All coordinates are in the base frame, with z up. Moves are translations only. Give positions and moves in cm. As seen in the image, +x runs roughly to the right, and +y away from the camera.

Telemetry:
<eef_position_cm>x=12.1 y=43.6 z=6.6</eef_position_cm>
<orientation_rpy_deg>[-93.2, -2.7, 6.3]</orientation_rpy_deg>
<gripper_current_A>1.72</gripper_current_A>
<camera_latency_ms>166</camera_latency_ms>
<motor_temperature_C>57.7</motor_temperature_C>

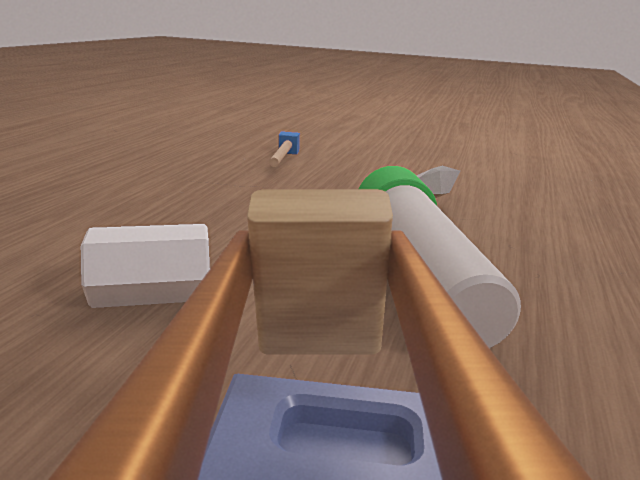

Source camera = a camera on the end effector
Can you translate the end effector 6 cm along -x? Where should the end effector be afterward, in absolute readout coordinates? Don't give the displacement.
x=6.1 y=43.6 z=6.6

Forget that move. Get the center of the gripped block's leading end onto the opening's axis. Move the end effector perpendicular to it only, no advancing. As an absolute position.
x=12.9 y=43.3 z=6.6
